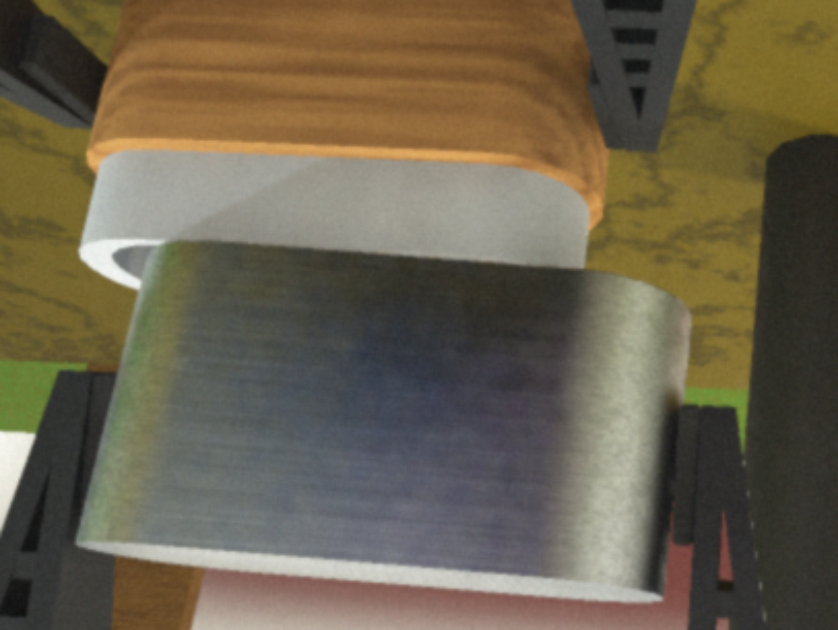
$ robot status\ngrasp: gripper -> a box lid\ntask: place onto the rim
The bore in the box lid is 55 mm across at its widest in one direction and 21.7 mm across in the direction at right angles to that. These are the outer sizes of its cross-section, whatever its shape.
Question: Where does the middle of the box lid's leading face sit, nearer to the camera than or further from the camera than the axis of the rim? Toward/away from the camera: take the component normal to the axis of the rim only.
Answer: nearer
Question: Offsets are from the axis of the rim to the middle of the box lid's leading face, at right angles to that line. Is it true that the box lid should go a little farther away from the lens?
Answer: Yes
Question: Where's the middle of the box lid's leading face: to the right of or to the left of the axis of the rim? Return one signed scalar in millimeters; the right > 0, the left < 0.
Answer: 9.6
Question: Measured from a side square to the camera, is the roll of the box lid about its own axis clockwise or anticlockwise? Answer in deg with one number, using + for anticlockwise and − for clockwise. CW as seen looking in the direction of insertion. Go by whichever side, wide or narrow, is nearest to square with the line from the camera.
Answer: 17
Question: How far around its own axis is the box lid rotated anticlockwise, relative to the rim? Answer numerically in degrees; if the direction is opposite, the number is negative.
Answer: -1
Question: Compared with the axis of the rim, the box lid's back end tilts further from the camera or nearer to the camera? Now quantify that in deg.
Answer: 1 deg further
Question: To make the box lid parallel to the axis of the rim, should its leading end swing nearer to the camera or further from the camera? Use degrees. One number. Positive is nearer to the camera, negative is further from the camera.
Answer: -1
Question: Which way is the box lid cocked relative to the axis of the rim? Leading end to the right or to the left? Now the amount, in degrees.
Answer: 1 deg right
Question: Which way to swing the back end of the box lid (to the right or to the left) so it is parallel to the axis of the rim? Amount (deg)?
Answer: 1 deg right
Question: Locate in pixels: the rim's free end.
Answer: (336, 281)
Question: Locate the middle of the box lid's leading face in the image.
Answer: (426, 293)
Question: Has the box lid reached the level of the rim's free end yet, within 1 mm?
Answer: yes
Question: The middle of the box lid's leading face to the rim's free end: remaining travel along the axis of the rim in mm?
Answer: 0.9 mm
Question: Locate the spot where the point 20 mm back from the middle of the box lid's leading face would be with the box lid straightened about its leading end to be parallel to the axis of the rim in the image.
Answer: (400, 473)
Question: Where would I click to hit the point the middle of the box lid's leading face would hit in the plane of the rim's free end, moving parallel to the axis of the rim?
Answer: (428, 285)
